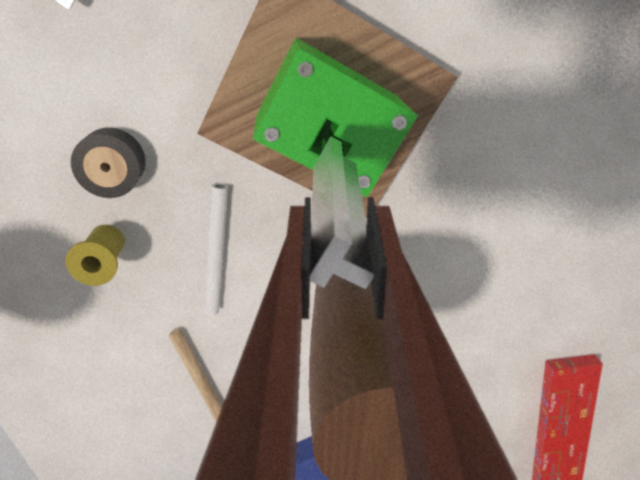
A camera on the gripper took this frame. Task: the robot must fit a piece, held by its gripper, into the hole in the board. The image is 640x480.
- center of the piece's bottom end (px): (337, 160)
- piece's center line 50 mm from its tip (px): (341, 215)
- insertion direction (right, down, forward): [-0.07, -0.43, 0.90]
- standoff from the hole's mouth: 0.0185 m
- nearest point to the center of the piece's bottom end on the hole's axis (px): (338, 157)
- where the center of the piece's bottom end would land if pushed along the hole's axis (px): (332, 145)
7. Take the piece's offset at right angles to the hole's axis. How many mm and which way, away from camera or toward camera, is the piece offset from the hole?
0.8 mm away from the camera.
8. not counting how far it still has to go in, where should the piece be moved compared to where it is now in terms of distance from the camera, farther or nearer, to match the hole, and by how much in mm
nearer, 0.8 mm
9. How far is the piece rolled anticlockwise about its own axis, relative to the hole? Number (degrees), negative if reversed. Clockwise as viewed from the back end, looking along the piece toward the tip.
1
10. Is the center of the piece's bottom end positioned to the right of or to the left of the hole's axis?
left
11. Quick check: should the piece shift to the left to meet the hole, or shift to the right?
It should shift to the right.
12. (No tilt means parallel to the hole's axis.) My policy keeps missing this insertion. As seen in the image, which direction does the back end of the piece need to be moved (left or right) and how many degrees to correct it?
Right, 5 degrees
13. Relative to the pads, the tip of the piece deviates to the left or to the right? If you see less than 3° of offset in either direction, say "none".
none
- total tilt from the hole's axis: 5°
